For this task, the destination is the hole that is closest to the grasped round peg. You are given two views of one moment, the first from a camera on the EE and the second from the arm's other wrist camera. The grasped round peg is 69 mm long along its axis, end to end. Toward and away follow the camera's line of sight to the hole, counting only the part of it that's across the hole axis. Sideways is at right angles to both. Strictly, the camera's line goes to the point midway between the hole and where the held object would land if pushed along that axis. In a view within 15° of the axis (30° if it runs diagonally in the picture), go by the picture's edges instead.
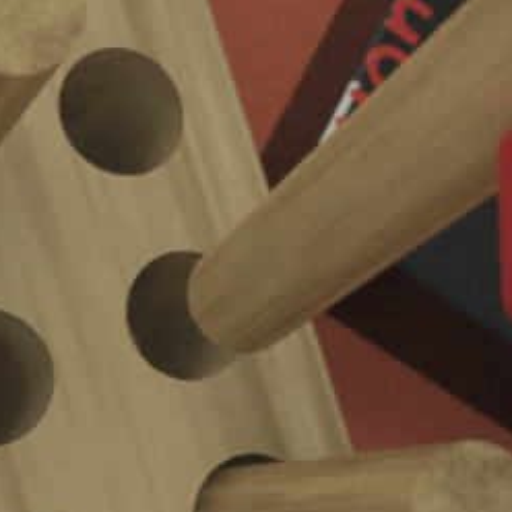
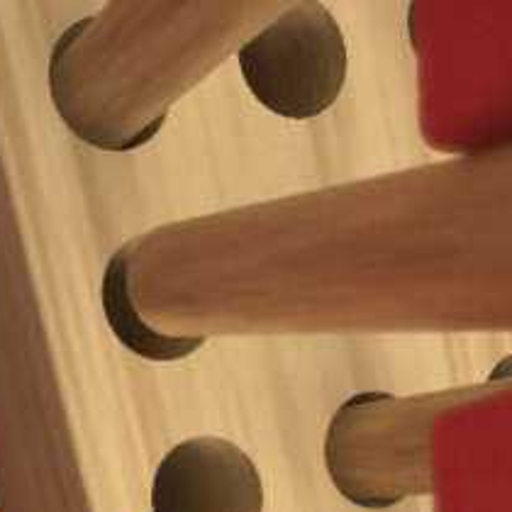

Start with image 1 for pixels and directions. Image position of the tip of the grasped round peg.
(240, 299)
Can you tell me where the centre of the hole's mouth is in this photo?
(188, 315)
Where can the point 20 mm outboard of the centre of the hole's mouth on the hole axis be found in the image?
(278, 275)
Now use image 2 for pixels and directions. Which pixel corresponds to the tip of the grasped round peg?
(177, 280)
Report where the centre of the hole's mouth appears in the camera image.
(160, 296)
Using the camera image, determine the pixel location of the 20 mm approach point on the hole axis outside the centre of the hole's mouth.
(256, 252)
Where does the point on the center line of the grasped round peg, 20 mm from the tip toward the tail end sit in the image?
(285, 267)
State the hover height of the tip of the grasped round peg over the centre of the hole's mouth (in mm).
8.1
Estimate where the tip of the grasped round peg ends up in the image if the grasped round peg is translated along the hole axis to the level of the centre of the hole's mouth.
(143, 296)
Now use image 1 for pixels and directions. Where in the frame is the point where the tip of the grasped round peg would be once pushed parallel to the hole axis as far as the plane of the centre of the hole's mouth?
(206, 314)
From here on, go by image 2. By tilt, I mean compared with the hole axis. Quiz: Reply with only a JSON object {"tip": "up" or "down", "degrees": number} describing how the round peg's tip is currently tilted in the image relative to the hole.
{"tip": "up", "degrees": 7}
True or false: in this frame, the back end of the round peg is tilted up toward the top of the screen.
False
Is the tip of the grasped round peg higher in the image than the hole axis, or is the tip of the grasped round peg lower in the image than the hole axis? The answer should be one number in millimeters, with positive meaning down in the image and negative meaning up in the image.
-0.7
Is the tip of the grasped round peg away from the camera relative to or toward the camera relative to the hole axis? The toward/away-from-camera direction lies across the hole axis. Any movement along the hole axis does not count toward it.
toward
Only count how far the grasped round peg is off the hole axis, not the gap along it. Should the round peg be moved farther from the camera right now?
Yes
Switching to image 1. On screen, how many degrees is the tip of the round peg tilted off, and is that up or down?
7°, down
